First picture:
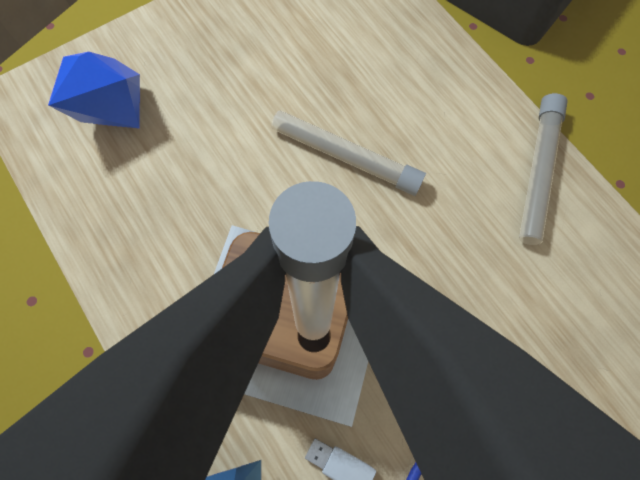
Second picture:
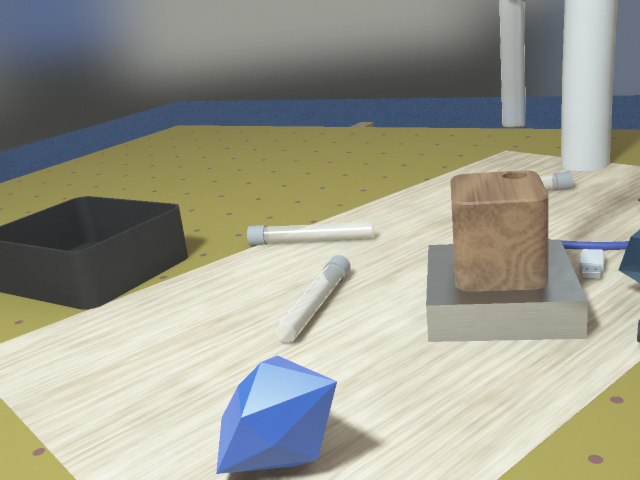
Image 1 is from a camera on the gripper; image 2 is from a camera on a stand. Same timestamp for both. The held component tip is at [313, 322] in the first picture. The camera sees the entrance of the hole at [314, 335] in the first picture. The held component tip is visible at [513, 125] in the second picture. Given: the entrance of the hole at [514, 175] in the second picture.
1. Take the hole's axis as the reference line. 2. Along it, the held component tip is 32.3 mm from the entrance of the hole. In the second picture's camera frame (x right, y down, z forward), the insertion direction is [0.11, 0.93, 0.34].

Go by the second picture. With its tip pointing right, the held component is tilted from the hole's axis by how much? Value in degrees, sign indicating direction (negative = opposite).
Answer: 0
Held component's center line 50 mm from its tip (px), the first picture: [313, 292]
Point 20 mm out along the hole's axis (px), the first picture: [314, 328]
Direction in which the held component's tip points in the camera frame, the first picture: [-0.01, 0.33, 0.94]
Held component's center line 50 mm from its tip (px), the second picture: [512, 42]
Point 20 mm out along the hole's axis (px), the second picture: [514, 144]
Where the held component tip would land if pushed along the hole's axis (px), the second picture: [514, 175]
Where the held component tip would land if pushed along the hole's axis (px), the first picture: [313, 334]
